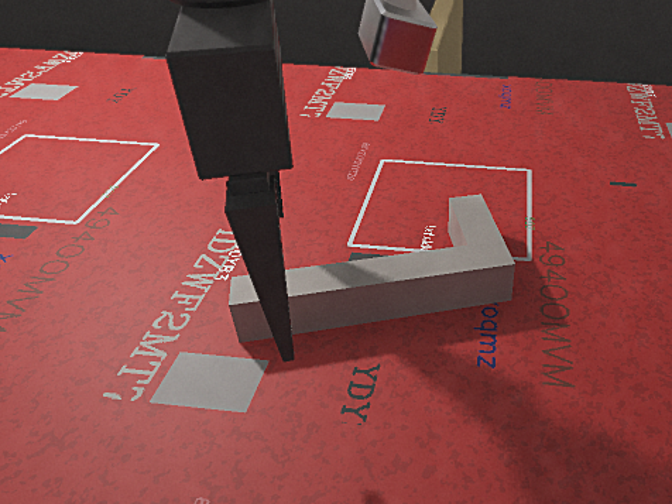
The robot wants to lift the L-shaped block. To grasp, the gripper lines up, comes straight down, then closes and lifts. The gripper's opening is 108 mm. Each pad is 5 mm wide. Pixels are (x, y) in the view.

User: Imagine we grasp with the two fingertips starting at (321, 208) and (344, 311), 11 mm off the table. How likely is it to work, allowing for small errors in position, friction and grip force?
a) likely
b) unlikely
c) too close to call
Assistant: c
